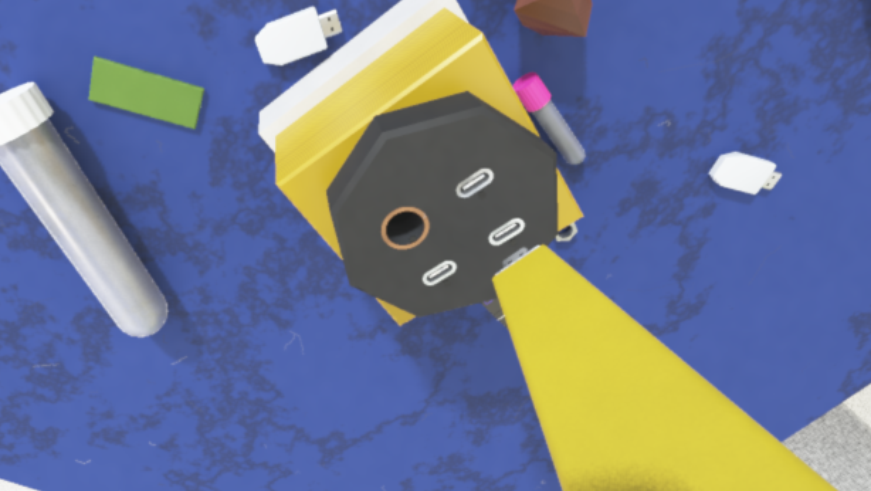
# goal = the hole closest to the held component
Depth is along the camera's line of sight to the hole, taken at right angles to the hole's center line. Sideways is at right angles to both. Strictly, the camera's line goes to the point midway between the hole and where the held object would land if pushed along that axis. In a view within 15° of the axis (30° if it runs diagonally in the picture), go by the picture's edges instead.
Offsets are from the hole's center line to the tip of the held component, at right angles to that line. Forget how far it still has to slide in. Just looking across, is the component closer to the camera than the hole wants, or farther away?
farther away
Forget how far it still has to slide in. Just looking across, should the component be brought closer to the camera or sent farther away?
closer
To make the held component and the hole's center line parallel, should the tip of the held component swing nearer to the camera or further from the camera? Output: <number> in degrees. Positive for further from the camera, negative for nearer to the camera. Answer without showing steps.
-12
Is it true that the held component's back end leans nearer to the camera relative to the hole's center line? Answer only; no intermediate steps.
Yes
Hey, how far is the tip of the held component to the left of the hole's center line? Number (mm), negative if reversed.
2.0
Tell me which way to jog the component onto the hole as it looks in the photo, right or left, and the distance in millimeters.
Right, 2.0 millimeters
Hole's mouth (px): x=506, y=231
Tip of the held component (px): x=514, y=257
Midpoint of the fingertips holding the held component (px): x=535, y=285
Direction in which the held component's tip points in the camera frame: [0.06, -0.39, 0.92]
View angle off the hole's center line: 36°
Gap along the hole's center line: 8.7 mm
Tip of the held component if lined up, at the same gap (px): x=516, y=246
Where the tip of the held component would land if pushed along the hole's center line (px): x=504, y=242
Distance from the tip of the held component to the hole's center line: 3.5 mm
